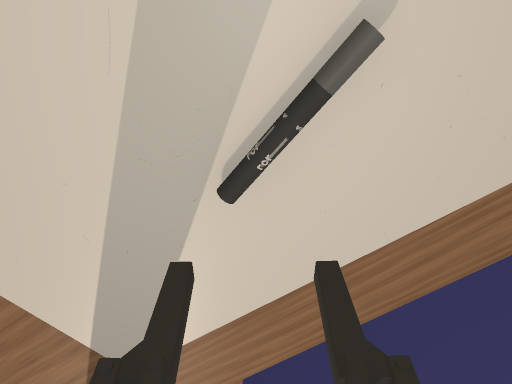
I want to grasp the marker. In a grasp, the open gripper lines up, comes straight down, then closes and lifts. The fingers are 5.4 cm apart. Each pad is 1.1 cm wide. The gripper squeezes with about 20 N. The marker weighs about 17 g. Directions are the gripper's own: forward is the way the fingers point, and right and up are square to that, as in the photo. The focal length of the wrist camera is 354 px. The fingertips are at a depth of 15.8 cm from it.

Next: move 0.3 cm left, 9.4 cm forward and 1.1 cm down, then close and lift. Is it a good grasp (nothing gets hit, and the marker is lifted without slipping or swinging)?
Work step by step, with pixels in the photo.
Open fingertips: [209, 181] and [287, 181]
Their height above the table: 1.2 cm
Way in: clear.
The fingers overlap it by 0.4 cm from their tips.
They meet a corner or a slope.
That's too steep for friction to hold.
Answer: No.

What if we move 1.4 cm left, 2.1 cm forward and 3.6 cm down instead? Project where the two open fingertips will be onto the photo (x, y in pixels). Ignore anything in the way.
[179, 289] and [277, 288]

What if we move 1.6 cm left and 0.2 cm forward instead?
[159, 267] and [279, 267]
